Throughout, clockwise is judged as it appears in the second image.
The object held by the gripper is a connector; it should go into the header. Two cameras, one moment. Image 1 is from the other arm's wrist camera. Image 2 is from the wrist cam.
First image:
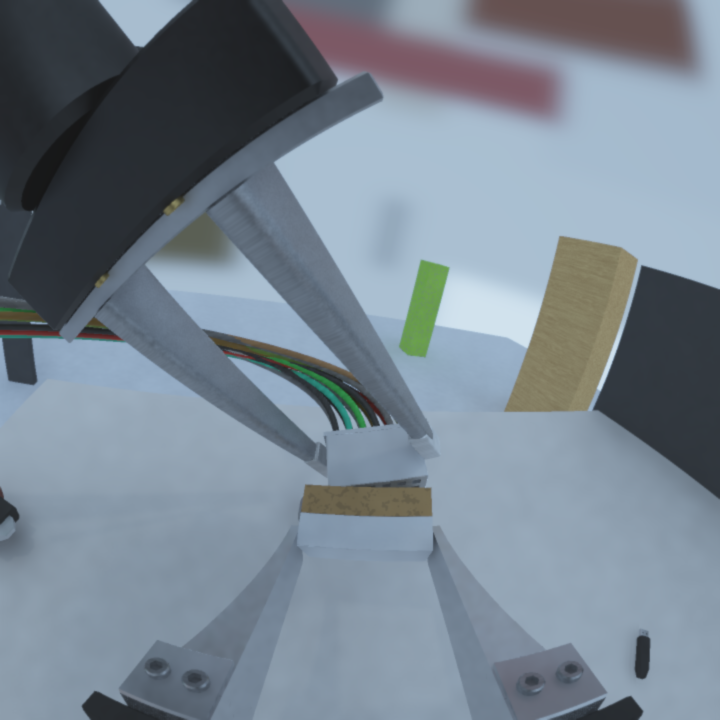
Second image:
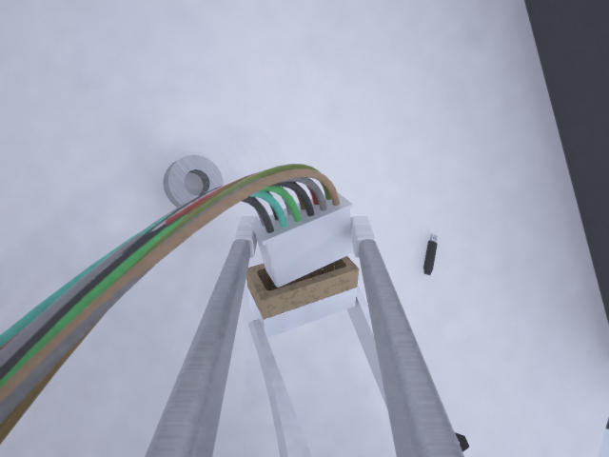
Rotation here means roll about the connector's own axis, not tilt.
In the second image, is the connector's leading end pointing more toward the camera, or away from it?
away
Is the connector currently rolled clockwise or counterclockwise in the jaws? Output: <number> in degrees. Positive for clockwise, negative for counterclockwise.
-26.3
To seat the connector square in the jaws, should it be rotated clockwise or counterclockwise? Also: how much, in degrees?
clockwise, 26.3°
